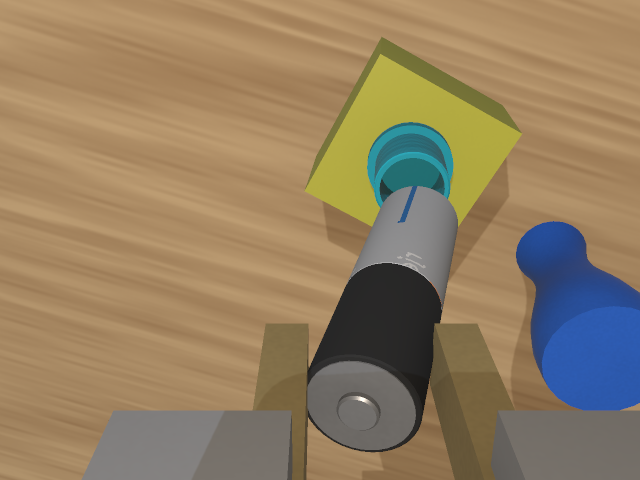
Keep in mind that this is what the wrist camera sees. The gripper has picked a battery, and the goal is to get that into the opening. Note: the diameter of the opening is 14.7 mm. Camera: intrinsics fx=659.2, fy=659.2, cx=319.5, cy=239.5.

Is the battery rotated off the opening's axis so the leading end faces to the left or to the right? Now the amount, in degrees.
right, 10°
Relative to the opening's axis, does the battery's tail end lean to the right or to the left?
left
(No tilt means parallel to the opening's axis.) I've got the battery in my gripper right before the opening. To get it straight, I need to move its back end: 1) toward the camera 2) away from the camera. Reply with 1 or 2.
1
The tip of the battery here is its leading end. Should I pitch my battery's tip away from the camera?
Yes.
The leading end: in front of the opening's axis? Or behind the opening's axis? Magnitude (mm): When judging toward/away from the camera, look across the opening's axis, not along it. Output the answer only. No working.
in front, 5 mm
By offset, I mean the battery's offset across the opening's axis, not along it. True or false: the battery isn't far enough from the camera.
True
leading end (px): [417, 222]
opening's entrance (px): [412, 189]
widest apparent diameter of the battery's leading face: 80 px
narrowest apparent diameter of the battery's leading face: 71 px
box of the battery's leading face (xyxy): [378, 185, 458, 257]
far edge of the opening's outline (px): [414, 218]
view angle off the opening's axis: 20°
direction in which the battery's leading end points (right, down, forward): [0.26, -0.45, 0.85]
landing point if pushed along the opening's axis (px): [412, 165]
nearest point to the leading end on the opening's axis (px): [417, 249]
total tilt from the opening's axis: 10°
